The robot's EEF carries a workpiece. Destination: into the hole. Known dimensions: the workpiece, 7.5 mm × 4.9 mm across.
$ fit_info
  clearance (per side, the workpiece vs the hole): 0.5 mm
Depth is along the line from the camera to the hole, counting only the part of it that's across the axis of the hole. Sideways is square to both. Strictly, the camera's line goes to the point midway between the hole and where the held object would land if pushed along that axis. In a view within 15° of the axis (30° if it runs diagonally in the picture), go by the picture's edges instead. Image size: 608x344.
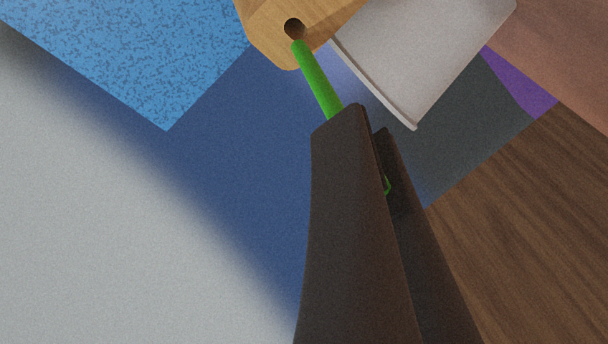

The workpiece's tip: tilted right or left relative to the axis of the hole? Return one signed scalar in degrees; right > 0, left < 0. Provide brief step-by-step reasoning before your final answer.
Tip at (300, 49)
30 mm back along its center line: (324, 91)
If it were straight, that would be at (326, 93)
The difference has a component of 0.6 px left
At about 3.71 px/mm, that's 0.6 / 3.71 = 0.2 mm
Its tail end leans asin(0.2 / 30) = 0° that way
Answer: 0
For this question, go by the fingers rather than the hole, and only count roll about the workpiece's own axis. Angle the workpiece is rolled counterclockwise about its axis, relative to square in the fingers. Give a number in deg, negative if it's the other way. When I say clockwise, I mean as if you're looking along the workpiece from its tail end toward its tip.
-8
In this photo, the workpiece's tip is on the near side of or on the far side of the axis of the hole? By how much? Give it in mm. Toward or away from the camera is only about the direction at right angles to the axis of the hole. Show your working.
Tip at (300, 49), hole at (295, 29)
Gap along the axis ≈ 2.5 mm
Pushed straight in, it lands at (298, 46)
Its miss has a component of 15.7 px to the far side
Scale that way ≈ 2.91 px/mm
Offset = 15.7 / 2.91 = 5.4 mm
Answer: Far side, 5.4 mm
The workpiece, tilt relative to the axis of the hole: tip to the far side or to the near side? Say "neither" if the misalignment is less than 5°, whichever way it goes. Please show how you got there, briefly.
If it were straight, the workpiece would be seen about 27° from end-on
It's seen about 25° from end-on
Its tail end leans 27 - 25 = 2° to the near side, so its tip points to the far side
Answer: neither
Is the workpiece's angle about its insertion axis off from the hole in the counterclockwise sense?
No.
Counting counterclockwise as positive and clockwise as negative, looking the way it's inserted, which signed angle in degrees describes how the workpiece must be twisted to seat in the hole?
8°
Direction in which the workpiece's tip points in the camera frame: [-0.22, -0.57, 0.79]
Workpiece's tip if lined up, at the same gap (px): (297, 32)
